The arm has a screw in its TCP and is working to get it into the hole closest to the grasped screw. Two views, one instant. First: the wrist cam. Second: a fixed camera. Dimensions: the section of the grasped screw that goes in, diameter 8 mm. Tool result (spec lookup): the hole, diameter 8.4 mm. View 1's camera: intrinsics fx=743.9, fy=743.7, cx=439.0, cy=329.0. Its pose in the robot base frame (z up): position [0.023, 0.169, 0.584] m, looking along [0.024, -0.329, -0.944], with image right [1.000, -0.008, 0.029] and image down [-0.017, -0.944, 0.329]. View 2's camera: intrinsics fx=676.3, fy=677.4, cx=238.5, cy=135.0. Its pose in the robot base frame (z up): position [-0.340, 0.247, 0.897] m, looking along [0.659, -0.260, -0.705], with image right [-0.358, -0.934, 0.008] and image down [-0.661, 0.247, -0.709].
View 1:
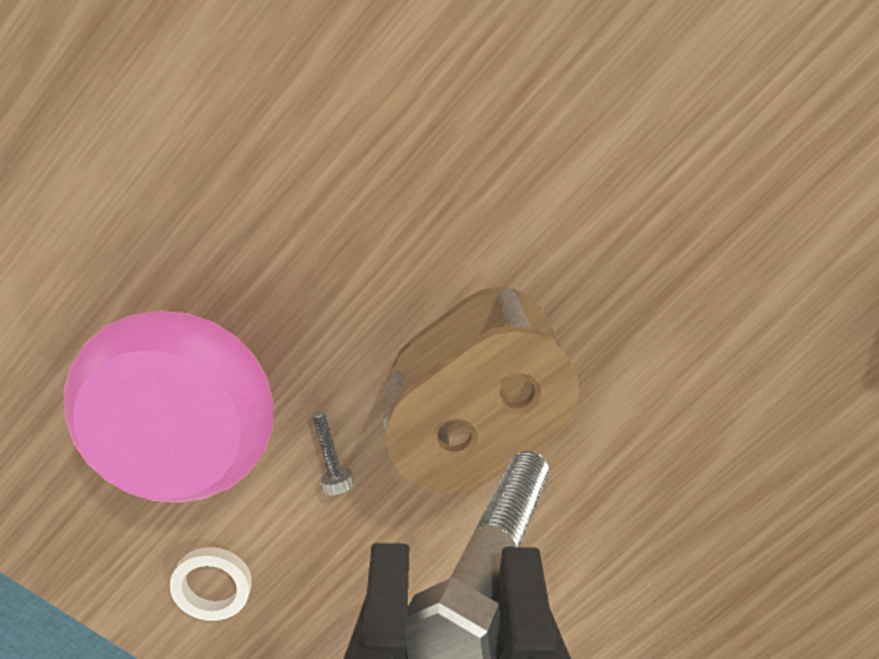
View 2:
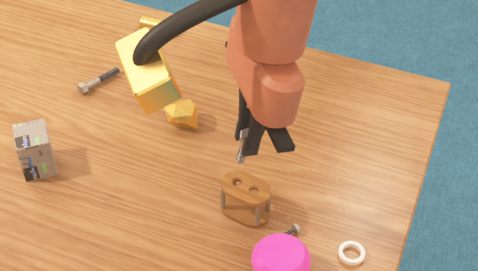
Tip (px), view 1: [529, 467]
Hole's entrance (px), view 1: [517, 394]
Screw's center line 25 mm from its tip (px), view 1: [497, 538]
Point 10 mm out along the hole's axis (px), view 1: [523, 413]
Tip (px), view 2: [240, 159]
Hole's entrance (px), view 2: [237, 181]
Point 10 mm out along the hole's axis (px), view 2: [237, 174]
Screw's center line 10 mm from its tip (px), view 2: [241, 155]
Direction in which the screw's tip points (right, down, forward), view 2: [-0.12, 0.43, 0.90]
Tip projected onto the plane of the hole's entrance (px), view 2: [239, 182]
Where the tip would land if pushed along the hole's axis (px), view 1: [511, 403]
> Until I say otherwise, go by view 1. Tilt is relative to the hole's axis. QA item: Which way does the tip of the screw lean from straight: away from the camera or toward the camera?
The tip leans 7° away from the camera.
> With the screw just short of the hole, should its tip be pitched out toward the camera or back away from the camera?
Out toward the camera
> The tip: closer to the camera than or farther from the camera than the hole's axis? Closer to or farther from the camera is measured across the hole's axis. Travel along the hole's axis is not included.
Farther
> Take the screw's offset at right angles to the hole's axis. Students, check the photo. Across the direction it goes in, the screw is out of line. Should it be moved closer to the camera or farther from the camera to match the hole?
Closer
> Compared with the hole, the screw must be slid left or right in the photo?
Right
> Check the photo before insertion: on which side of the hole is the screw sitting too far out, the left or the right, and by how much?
The left, 2.0 mm
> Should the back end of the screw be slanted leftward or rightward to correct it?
It should be slanted rightward.
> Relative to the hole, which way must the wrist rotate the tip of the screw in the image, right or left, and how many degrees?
Left, 20 degrees
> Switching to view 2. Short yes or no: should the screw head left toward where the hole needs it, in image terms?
Yes
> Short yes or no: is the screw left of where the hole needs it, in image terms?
No
